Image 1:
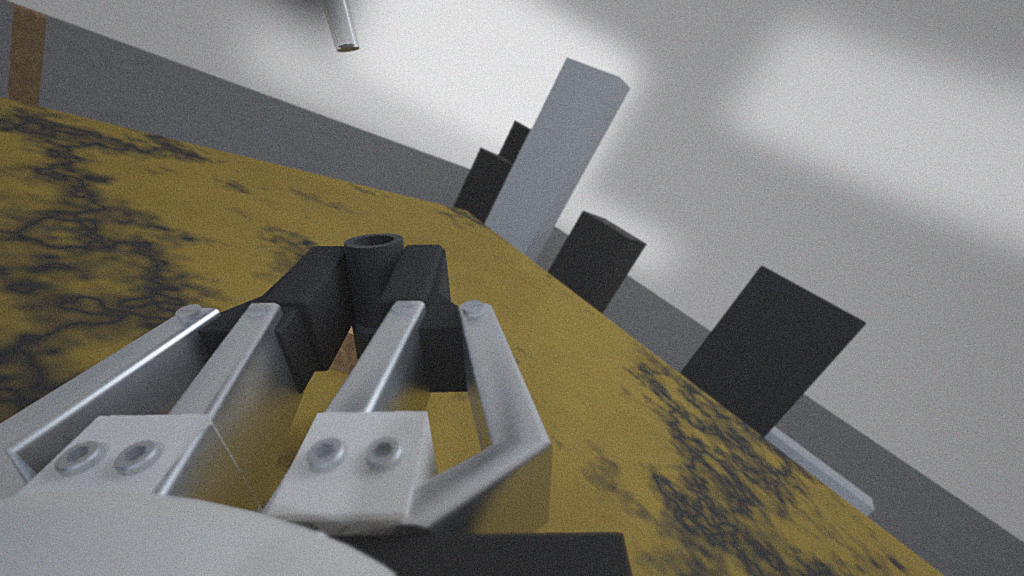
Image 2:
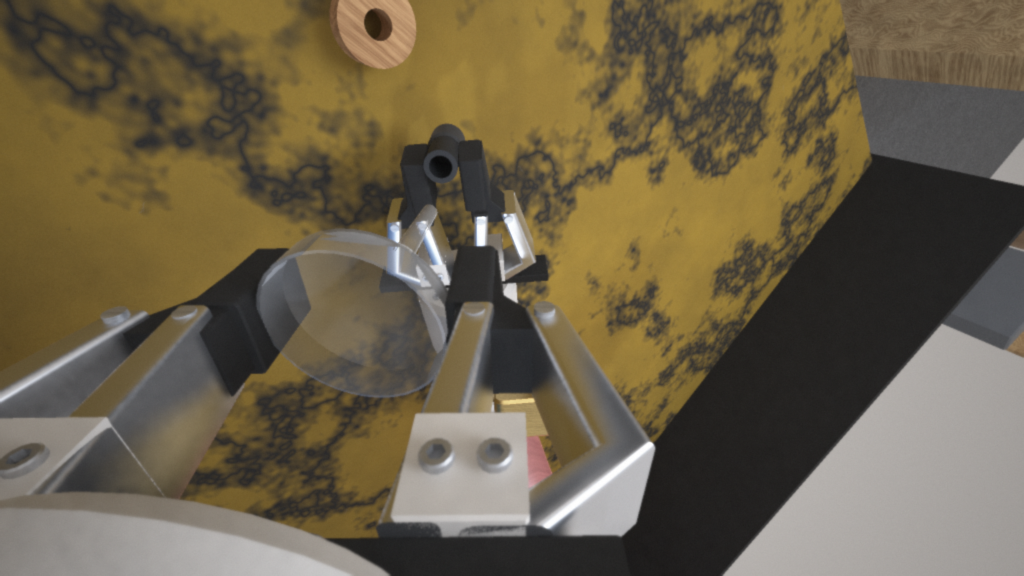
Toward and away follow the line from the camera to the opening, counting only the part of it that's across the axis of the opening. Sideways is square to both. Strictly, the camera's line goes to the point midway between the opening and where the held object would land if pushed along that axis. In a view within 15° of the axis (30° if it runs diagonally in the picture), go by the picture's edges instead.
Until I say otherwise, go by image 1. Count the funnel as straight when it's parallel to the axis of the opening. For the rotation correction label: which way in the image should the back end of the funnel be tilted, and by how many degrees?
Right, 8°

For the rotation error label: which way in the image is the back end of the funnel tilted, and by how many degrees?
Left, 8°

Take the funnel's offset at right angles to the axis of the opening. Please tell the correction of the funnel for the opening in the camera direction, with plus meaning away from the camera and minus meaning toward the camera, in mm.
+1.1 mm

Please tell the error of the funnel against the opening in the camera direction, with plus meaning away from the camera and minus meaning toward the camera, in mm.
-1.1 mm

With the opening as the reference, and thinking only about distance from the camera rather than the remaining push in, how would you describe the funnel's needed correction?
Further from the camera
